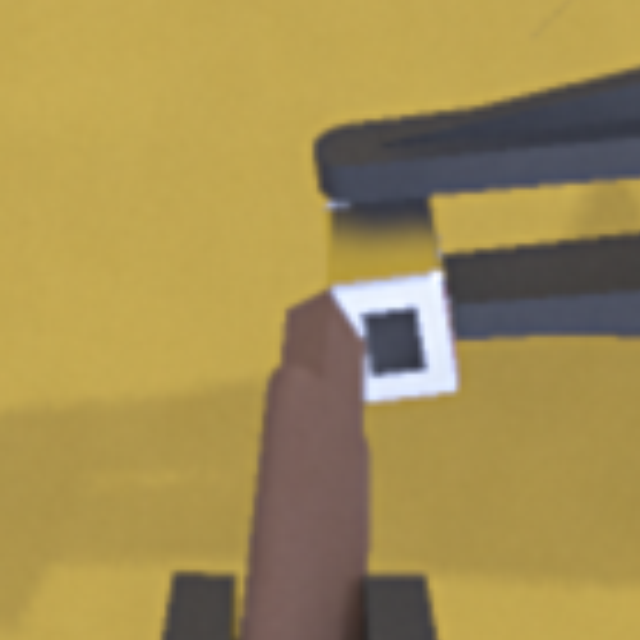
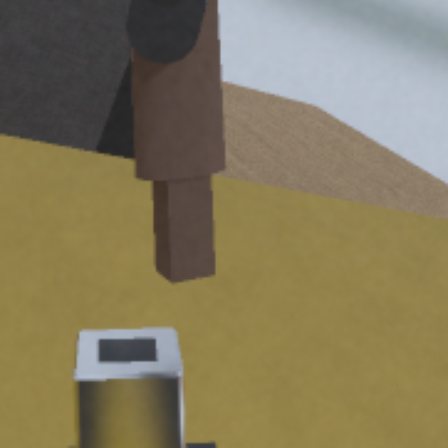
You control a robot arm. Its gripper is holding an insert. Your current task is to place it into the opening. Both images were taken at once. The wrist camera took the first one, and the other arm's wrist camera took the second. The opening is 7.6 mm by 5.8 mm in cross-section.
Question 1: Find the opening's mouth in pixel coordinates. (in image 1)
(394, 342)
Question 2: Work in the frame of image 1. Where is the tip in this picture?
(326, 323)
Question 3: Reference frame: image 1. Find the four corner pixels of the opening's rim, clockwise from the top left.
(359, 312), (417, 305), (428, 370), (370, 377)
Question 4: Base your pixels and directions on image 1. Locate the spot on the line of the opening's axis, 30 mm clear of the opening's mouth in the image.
(414, 587)
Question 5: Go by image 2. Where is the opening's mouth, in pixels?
(127, 350)
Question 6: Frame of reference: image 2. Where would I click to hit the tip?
(185, 273)
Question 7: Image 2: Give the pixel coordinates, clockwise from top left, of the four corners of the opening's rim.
(98, 339), (155, 337), (157, 361), (97, 363)
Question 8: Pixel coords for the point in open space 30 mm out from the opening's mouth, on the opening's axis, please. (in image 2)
(118, 118)
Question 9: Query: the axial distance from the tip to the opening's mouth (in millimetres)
7.2 mm
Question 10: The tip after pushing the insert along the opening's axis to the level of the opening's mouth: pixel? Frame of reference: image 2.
(187, 326)
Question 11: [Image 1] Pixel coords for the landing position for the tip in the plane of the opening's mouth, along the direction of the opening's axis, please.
(325, 276)
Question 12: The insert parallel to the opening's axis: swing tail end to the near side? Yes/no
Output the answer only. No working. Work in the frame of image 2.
yes
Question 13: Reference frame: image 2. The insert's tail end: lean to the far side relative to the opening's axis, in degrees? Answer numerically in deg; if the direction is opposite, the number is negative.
3.1
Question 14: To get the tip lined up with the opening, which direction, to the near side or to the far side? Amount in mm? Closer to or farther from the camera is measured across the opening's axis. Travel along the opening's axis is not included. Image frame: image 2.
near side, 6.0 mm
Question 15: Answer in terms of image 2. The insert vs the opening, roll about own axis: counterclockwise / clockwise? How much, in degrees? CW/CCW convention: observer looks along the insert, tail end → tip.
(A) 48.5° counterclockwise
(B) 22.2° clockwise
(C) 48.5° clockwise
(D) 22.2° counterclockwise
D
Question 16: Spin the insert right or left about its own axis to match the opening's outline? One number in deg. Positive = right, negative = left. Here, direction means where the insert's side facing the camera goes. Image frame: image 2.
-22.2
